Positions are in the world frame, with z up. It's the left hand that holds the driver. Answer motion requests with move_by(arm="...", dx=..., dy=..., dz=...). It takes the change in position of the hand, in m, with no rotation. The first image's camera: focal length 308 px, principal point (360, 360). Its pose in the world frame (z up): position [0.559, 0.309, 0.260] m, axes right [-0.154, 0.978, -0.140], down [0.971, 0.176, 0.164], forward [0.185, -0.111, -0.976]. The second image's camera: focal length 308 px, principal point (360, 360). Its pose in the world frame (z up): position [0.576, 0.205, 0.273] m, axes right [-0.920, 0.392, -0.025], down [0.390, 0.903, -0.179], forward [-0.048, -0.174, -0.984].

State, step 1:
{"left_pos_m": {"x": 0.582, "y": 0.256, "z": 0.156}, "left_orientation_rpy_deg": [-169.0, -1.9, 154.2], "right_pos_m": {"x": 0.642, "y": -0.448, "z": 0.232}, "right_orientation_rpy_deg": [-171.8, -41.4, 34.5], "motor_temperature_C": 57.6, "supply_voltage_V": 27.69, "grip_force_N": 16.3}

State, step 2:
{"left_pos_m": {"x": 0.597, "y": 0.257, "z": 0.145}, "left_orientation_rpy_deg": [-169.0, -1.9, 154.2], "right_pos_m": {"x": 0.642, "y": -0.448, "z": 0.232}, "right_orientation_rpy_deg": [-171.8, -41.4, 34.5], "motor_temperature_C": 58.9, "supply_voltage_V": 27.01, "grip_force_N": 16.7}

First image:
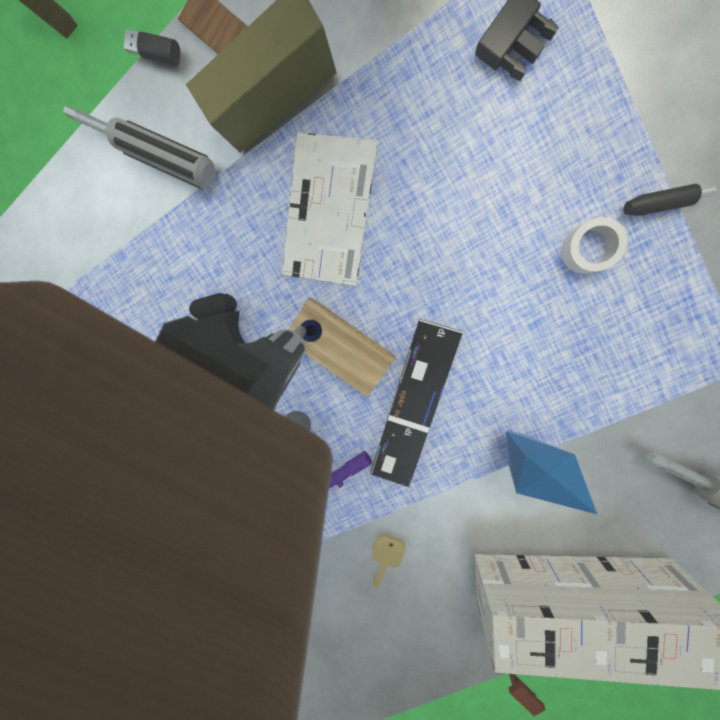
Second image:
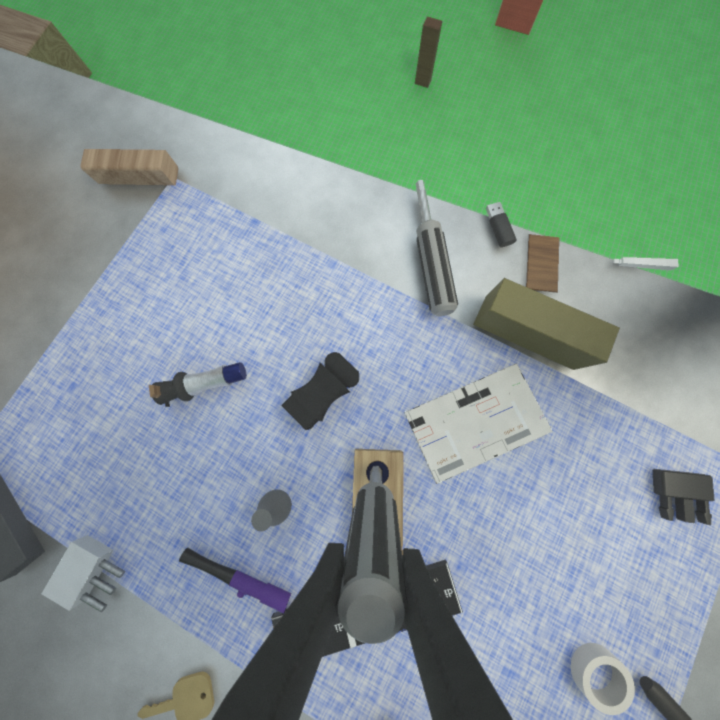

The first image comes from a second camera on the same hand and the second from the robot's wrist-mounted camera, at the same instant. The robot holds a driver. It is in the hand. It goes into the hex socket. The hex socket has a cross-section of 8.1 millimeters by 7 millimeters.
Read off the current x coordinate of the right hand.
0.642
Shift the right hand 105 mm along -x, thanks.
move_by(arm="right", dx=-0.105, dy=0.000, dz=0.000)
